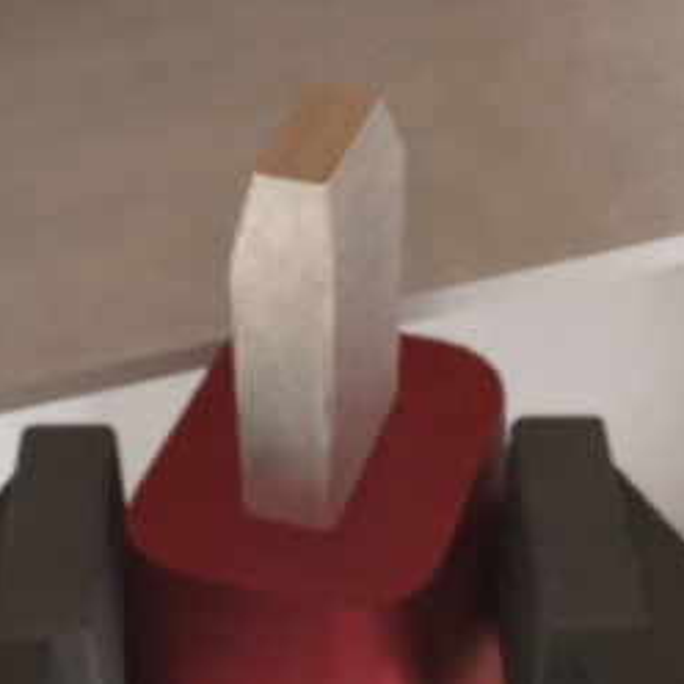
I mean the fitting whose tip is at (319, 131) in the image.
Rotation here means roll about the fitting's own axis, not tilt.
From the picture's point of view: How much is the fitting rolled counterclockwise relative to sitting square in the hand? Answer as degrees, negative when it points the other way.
-19.2
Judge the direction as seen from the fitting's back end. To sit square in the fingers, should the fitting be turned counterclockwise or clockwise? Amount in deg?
clockwise, 19.2°
